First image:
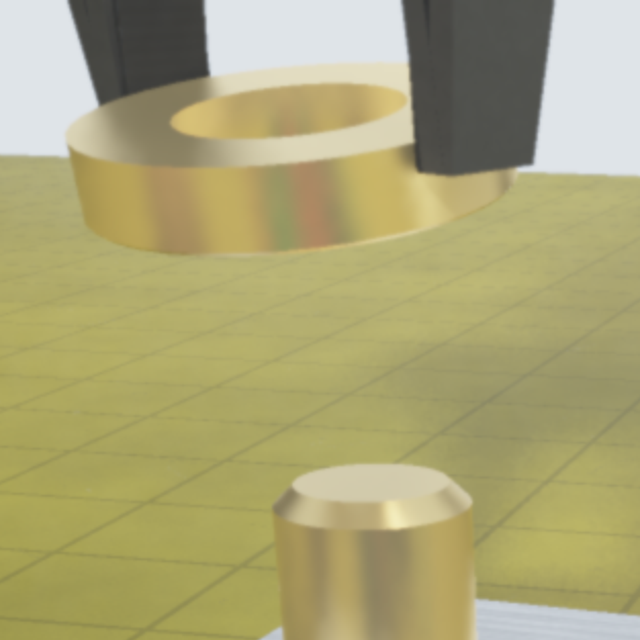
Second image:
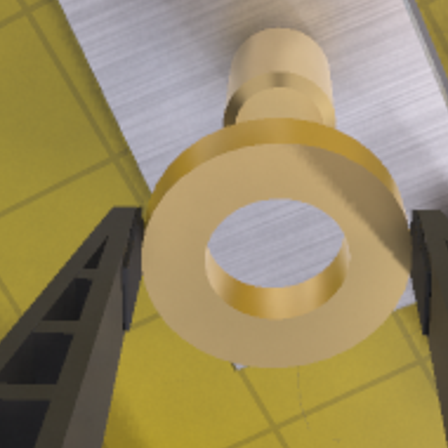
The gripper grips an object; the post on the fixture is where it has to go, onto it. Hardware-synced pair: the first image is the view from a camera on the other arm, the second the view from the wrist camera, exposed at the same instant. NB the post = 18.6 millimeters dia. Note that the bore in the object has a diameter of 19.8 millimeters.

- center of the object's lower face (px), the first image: (304, 192)
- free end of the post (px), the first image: (371, 482)
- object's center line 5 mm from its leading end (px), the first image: (294, 132)
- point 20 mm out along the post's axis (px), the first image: (358, 262)
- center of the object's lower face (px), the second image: (275, 230)
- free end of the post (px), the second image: (279, 129)
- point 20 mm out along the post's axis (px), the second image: (279, 179)
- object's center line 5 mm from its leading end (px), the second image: (276, 252)
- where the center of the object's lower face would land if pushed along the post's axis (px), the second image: (275, 159)
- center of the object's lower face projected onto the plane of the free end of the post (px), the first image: (324, 491)
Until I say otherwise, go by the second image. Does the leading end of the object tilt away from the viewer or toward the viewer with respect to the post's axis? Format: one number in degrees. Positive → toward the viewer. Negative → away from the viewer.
9
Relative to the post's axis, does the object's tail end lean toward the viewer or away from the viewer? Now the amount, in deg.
away, 9°
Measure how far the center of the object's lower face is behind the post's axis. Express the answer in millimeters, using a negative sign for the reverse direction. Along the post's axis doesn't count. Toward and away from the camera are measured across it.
5.1
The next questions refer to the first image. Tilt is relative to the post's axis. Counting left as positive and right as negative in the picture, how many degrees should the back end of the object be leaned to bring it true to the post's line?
-5°
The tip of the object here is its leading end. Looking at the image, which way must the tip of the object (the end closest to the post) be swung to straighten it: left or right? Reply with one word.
left
